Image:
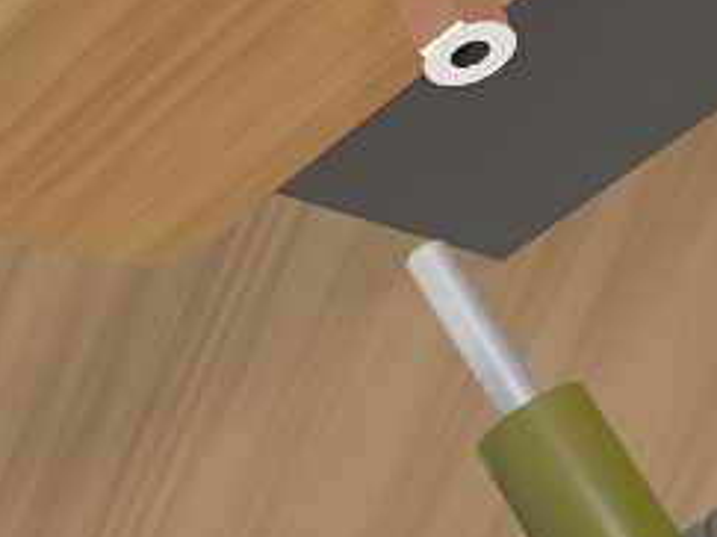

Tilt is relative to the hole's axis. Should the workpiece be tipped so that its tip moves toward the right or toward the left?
Its tip should move toward the right.
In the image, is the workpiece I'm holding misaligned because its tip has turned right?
No
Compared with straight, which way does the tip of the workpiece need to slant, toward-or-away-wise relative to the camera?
Away from the camera
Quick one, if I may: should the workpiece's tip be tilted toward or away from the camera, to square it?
Away
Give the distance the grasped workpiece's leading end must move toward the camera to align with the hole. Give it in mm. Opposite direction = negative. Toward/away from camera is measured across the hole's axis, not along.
-5.2
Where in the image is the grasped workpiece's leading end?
(423, 249)
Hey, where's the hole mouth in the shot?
(470, 54)
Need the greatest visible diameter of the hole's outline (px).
43 px
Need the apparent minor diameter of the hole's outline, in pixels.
24 px
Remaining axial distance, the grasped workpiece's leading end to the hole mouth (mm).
20.5 mm
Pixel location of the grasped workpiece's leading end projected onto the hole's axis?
(544, 229)
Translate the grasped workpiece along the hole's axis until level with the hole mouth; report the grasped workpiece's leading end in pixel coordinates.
(353, 65)
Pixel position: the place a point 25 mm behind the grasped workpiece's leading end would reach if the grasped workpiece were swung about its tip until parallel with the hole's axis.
(521, 512)
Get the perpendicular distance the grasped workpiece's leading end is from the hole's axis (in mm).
11.8 mm
